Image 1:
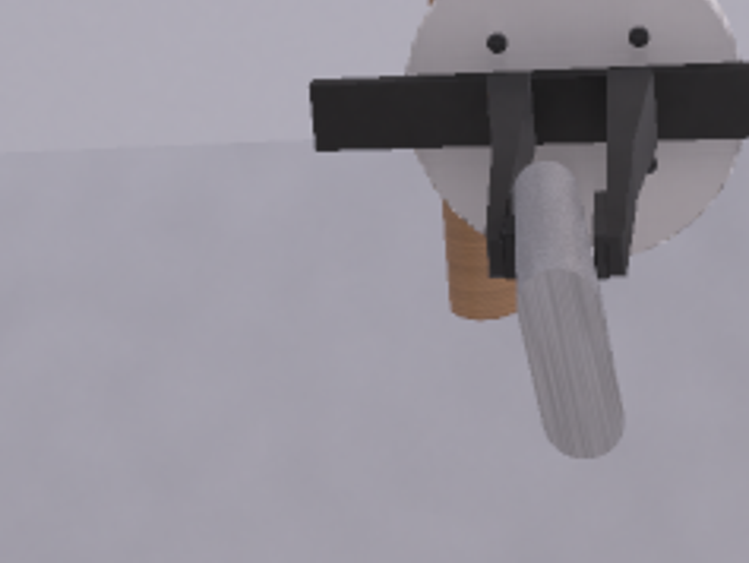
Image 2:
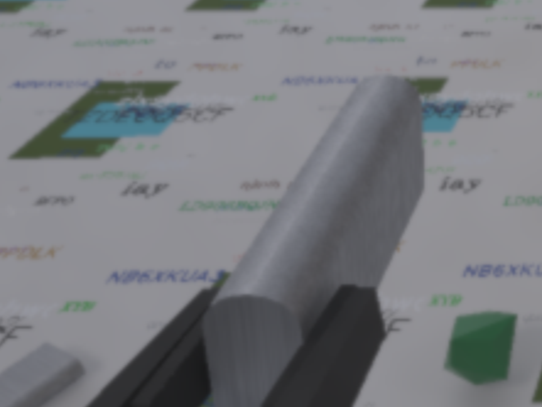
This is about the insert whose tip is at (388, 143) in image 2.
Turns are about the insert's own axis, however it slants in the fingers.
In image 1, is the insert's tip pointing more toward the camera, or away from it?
Toward
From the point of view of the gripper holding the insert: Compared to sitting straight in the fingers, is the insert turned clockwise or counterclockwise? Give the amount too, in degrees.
8° clockwise
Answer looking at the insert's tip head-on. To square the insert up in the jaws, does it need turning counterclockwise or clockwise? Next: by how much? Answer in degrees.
8° clockwise
